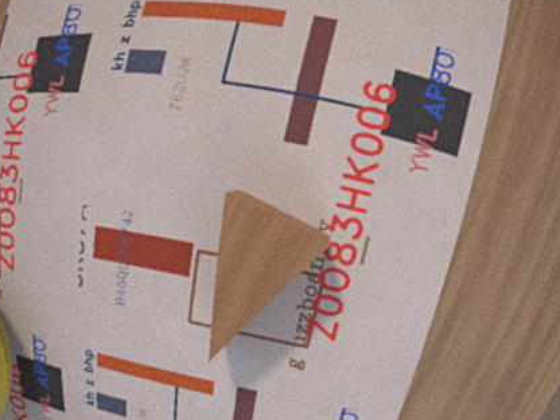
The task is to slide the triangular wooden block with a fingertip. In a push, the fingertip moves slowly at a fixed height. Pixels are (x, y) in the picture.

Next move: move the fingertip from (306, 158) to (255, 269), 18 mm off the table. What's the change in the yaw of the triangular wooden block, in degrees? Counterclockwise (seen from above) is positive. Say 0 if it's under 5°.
0
